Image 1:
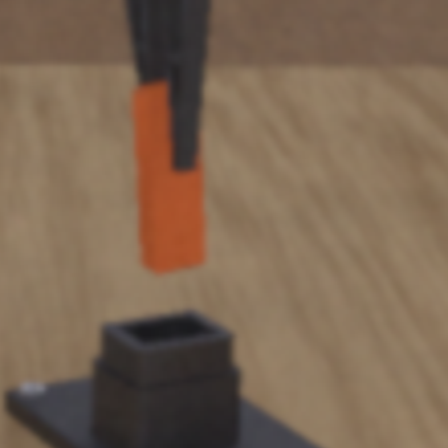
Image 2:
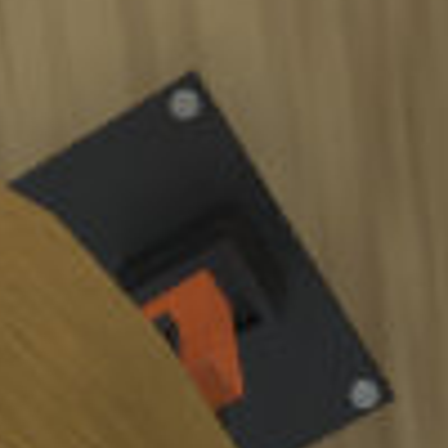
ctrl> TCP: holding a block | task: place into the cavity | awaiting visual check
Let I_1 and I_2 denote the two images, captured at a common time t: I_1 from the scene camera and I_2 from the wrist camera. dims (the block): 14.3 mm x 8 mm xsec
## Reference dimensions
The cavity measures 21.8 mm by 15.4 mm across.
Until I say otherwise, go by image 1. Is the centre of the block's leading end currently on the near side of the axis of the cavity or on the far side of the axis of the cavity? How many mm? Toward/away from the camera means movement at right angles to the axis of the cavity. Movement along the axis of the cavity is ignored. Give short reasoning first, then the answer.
Image 1: tip at (173, 267), cavity at (167, 329)
Image 2: tip at (184, 305), cavity at (196, 316)
Let g be the gap along the axis, d the offset away from image 1's camera, and s the offset to the right in image 1
s ≈ 1.0 mm
In image 1 it looks 15.5 mm out along the axis: 0.94 g + 0.34 d = 15.5
In image 2 it looks -1.4 mm out along the axis: 0.31 g + 0.93 d + 0.19 s = -1.4
Solving: g = 19.5 mm, d = -8.2 mm
So: 8.2 mm to the near side
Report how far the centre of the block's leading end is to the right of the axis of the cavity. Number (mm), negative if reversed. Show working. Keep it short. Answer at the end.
Tip at (173, 267), cavity at (167, 329)
Gap along the axis ≈ 19.4 mm
Pushed straight in, it lands at (171, 340)
Its miss has a component of 4.1 px right
Scale that way ≈ 3.97 px/mm
Offset = 4.1 / 3.97 = 1.0 mm
So: 1.0
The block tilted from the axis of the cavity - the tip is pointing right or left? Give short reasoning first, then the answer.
Tip at (173, 267)
30 mm back along its center line: (168, 150)
If it were straight, that would be at (177, 150)
The difference has a component of 8.7 px left
At about 4.08 px/mm, that's 8.7 / 4.08 = 2.1 mm
Its rear end leans asin(2.1 / 30) = 4° that way, so its tip points right
So: Right
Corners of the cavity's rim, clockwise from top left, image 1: (115, 326), (189, 314), (220, 333), (144, 345)
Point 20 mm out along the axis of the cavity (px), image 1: (169, 254)
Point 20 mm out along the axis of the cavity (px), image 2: (191, 349)
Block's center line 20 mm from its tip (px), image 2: (184, 340)
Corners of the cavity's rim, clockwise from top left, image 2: (131, 310), (223, 257), (263, 321), (171, 373)
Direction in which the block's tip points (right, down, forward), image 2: [0.00, -0.17, 0.99]
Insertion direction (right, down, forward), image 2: [0.07, -0.18, 0.98]
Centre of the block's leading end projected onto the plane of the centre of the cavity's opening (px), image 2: (190, 277)
